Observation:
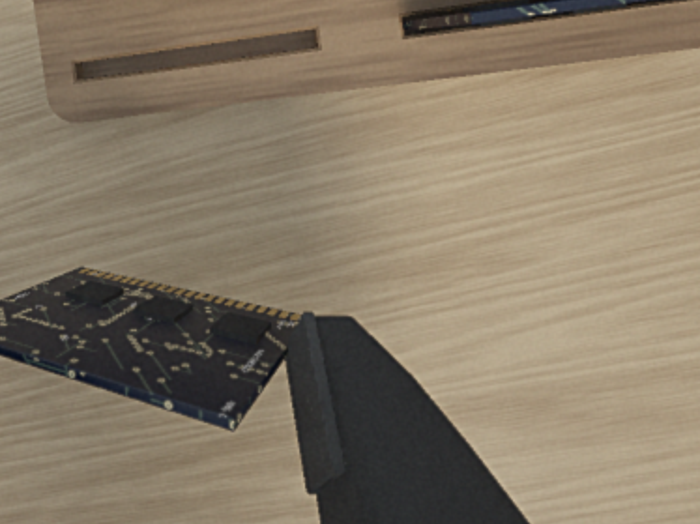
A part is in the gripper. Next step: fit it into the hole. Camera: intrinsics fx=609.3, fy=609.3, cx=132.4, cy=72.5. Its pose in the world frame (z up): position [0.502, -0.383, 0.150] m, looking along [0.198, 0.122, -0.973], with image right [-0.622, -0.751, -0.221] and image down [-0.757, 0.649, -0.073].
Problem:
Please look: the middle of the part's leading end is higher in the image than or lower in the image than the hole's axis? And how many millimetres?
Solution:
lower, 46 mm

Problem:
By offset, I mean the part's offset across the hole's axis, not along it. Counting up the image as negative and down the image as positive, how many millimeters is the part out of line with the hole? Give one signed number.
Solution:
+46 mm

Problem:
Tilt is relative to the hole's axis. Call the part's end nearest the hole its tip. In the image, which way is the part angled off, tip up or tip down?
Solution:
Tip down

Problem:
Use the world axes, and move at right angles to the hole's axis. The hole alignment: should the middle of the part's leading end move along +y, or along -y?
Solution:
-y

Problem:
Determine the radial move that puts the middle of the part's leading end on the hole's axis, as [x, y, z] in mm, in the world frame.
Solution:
[34.6, -30.5, 5.6]

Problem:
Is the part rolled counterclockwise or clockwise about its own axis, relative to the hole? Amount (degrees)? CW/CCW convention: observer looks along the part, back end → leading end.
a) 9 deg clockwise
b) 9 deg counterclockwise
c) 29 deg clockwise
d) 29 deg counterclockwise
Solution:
a

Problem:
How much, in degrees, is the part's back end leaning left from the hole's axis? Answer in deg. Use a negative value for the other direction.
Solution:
16

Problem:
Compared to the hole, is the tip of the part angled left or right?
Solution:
Right.

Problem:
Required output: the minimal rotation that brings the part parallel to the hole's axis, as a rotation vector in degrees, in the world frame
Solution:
[9, -15, 2]
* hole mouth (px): [191, 55]
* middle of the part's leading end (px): [184, 292]
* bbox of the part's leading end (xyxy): [83, 266, 306, 324]
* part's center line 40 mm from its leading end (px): [70, 368]
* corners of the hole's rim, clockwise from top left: [73, 63], [316, 28], [318, 47], [76, 80]
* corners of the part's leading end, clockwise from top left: [83, 266], [306, 315], [306, 324], [83, 274]
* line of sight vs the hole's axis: 7 deg
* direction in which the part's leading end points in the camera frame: [0.47, 0.05, 0.88]

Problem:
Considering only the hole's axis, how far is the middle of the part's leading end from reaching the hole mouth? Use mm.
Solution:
Hard to tell from nearly end-on: roughly 2 to 16 mm. A look from the side would help.
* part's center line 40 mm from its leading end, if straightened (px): [147, 413]
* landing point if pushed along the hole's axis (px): [189, 276]
